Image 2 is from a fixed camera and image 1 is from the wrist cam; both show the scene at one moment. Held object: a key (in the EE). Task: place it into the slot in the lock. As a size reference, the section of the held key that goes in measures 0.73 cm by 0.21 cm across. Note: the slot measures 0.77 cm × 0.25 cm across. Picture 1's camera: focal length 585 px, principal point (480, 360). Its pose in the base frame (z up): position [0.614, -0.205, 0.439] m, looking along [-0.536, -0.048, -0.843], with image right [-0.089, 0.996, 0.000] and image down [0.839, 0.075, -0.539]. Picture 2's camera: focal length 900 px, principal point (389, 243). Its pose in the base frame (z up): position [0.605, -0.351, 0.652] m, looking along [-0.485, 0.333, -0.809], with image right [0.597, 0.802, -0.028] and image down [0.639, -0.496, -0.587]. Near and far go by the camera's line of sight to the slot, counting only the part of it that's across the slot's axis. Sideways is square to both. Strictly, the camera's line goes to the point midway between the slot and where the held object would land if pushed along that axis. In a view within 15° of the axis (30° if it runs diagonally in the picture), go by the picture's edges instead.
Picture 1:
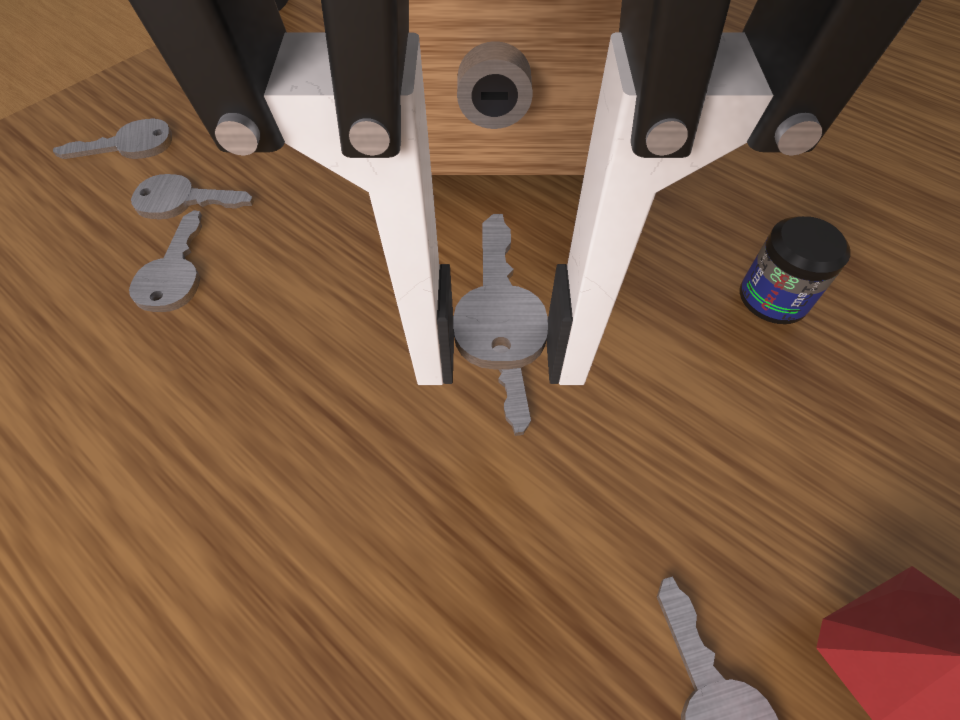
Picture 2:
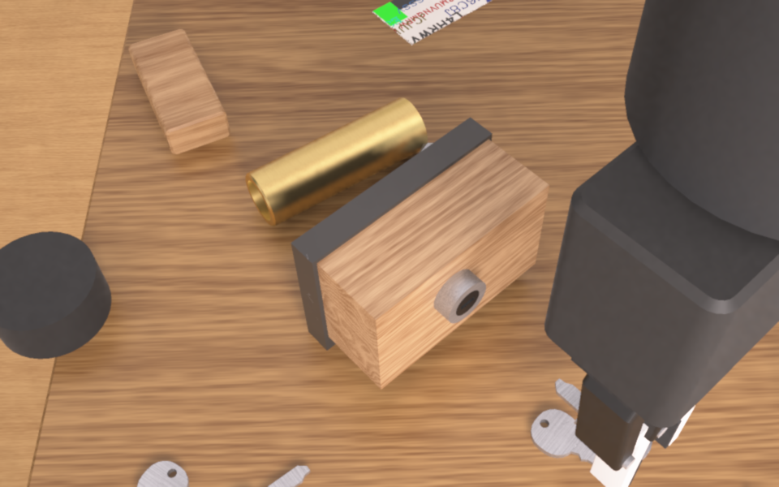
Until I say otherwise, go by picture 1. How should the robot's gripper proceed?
It's lined up and straight, so guide it straight in.
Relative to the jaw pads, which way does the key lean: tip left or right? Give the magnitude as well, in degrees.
0 degrees
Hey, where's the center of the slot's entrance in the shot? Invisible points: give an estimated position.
(494, 96)
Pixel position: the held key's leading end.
(497, 217)
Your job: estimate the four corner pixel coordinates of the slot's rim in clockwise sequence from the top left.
(481, 92), (508, 92), (508, 100), (481, 100)
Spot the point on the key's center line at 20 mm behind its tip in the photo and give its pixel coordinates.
(499, 281)
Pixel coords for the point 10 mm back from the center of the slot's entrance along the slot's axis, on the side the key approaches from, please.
(495, 117)
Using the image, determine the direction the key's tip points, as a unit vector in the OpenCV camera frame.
[0.00, -0.84, 0.54]
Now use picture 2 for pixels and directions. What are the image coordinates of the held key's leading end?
(557, 381)
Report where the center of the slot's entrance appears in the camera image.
(467, 302)
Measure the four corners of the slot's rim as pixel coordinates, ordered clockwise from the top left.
(460, 306), (474, 295), (474, 299), (460, 310)
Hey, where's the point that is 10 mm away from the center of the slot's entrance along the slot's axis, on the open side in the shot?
(485, 318)
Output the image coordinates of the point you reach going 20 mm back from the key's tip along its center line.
(597, 416)
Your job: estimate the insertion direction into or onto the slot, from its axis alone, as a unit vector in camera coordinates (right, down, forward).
[-0.67, -0.59, 0.45]
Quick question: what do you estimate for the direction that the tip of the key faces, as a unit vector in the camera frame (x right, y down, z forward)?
[-0.67, -0.59, 0.45]
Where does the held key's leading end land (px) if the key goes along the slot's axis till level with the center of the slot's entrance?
(467, 302)
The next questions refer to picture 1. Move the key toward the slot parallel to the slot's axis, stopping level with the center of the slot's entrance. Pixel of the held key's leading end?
(495, 96)
